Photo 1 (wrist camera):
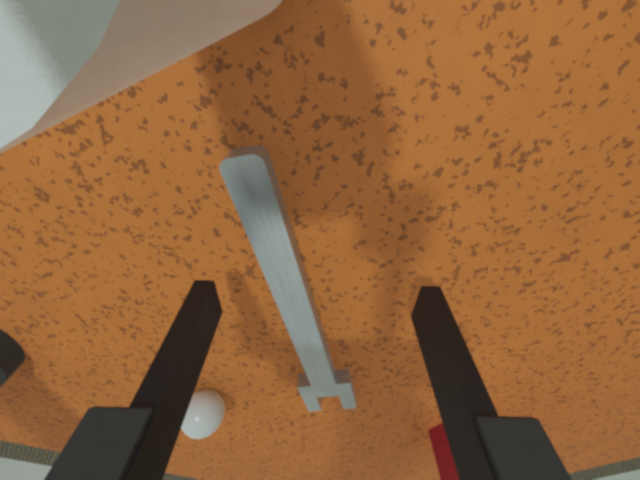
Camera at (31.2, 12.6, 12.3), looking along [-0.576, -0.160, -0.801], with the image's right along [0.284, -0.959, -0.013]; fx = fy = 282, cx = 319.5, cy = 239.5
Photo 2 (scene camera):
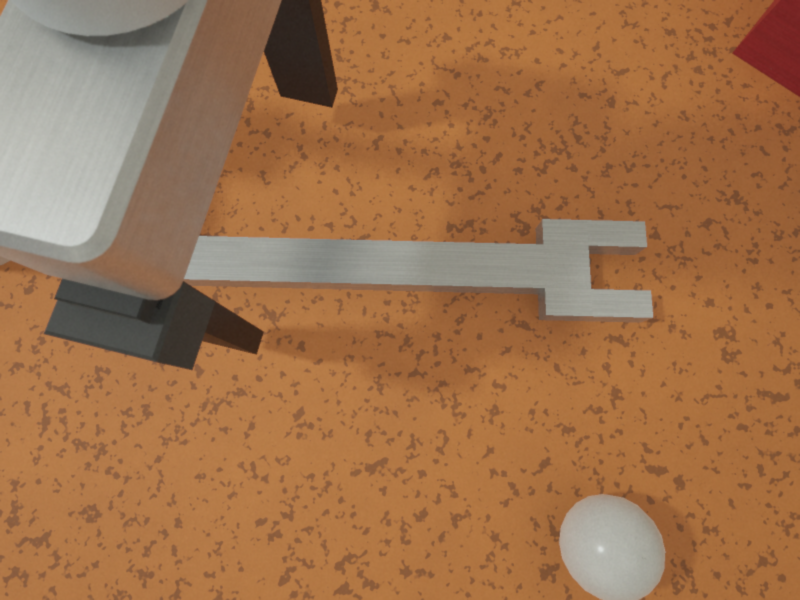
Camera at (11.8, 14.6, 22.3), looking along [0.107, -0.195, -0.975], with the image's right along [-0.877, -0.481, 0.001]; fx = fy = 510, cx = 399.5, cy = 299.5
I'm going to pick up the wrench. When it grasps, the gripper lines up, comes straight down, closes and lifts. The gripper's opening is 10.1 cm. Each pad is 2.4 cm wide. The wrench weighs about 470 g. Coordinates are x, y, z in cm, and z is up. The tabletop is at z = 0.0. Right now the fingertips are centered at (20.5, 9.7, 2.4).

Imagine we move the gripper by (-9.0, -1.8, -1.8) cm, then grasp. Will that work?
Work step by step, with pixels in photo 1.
Open fingertips: (240, 359) and (373, 363)
Their height above the table: 0.6 cm
Way in: clear.
The fingers overlap it by 0.5 cm from their tips.
Width at the pads: 2.3 cm
Once gripped, the pads press on it head-on.
Weight: about 470 g
Center of mass: (307, 333), 3.6 cm horizontally from the middle of where it's gripped
The pads can hold that.
Answer: Yes.

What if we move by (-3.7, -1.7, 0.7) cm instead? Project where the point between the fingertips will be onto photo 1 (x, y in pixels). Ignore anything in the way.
(327, 354)
